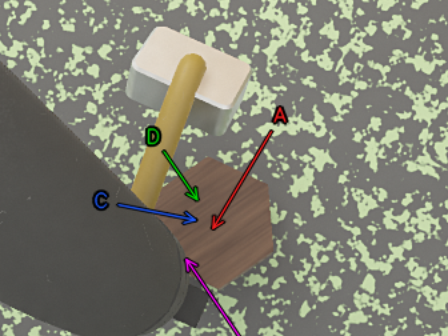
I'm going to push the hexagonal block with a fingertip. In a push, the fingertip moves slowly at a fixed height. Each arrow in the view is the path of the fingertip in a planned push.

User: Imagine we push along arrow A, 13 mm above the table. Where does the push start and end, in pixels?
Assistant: From [271, 131] to [213, 228]

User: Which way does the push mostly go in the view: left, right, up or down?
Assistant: down

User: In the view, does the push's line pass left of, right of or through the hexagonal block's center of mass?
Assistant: Through it

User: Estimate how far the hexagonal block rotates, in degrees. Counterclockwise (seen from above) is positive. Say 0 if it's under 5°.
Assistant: 0
